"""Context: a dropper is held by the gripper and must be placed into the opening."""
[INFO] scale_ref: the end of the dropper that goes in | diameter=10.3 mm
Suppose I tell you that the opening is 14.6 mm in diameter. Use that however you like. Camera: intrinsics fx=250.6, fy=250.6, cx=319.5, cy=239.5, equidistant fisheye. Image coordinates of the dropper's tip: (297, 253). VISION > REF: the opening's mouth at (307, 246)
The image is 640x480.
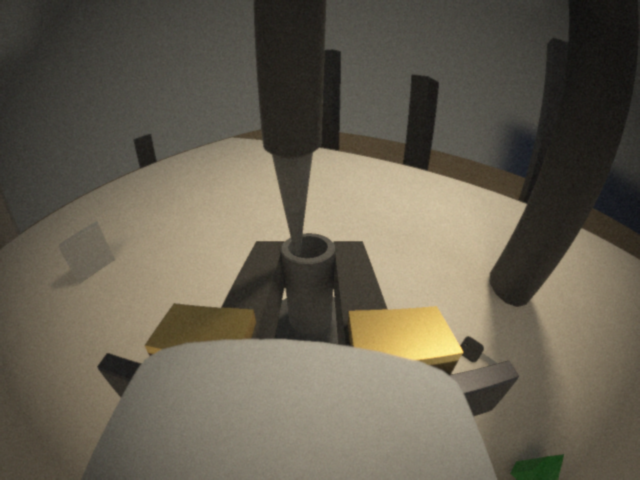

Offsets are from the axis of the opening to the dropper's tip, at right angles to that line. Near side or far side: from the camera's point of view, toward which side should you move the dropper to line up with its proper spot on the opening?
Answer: Far side
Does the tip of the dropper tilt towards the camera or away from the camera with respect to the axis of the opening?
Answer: away
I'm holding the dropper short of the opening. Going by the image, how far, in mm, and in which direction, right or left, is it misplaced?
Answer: 3.8 mm, left
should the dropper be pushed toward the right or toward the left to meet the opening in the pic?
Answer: toward the right
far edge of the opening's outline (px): (307, 236)
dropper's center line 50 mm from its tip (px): (290, 102)
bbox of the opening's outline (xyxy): [288, 236, 327, 258]
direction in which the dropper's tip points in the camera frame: [-0.03, 0.68, 0.73]
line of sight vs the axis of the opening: 56.2 degrees
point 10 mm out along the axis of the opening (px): (307, 222)
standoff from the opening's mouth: 2.3 mm
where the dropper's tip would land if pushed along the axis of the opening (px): (297, 258)
